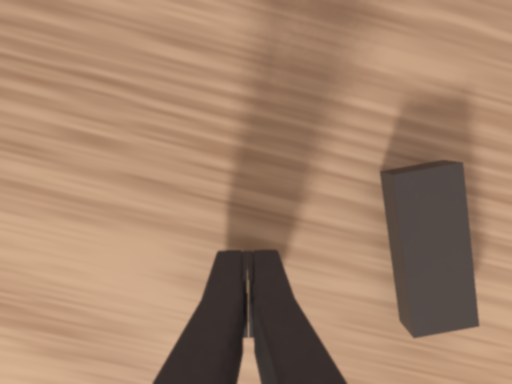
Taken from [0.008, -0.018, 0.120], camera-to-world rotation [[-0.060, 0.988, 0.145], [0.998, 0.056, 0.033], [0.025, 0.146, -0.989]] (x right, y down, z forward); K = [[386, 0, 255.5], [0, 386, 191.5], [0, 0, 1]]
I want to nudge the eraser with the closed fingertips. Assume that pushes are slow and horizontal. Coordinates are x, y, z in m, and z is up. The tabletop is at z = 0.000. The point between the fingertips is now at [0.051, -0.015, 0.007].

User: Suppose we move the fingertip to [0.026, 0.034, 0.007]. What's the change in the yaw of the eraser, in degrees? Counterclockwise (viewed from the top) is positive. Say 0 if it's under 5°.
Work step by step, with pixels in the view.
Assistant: The push goes from [247, 276] to [412, 206].
In the view, it goes mostly right.
The center of mass is at [428, 247].
The push's line passes above the center of mass.
Pushing right, above the center of mass, turns it clockwise.
Answer: -29
